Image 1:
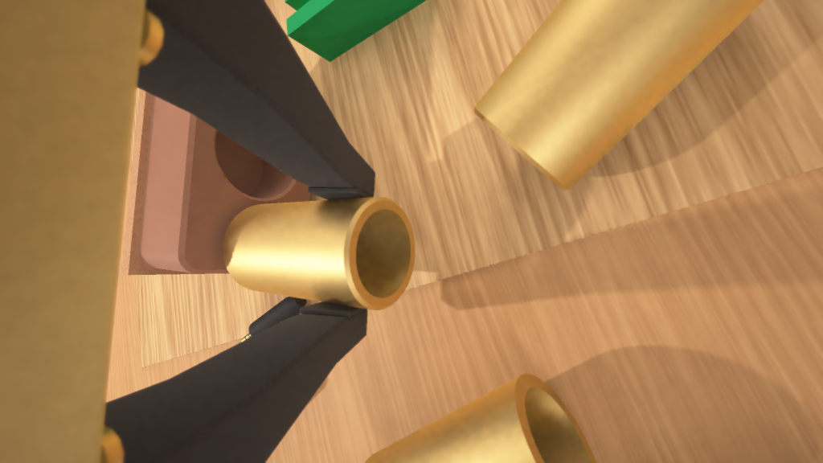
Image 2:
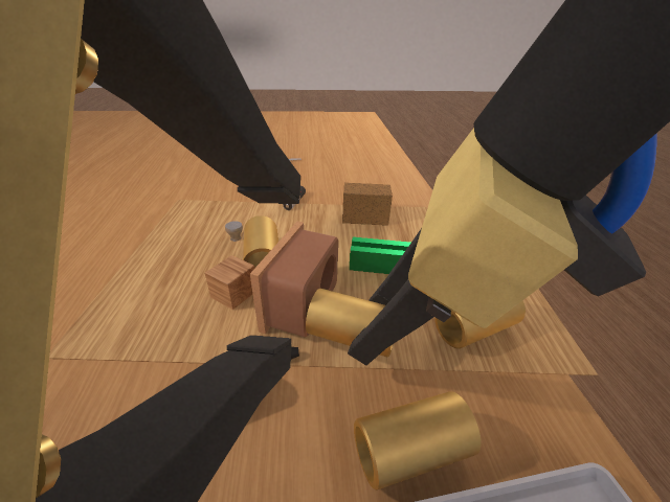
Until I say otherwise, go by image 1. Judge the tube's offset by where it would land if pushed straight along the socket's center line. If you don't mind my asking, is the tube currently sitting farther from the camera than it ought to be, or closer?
closer

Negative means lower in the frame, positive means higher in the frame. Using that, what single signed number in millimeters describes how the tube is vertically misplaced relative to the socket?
-39.4 mm

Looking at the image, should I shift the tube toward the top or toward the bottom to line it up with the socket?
Shift it toward the top of the image.
